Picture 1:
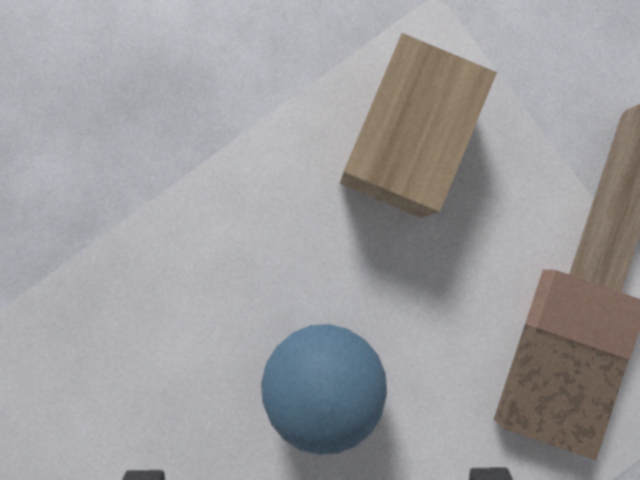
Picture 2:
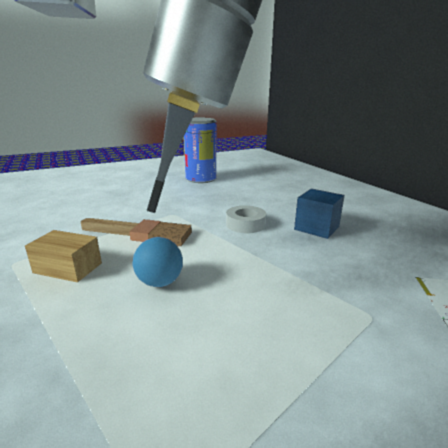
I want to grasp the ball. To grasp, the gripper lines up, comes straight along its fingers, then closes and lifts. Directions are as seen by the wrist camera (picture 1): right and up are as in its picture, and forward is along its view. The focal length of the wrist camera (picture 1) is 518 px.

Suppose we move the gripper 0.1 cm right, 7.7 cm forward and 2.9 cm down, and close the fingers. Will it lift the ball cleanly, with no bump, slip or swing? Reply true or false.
false
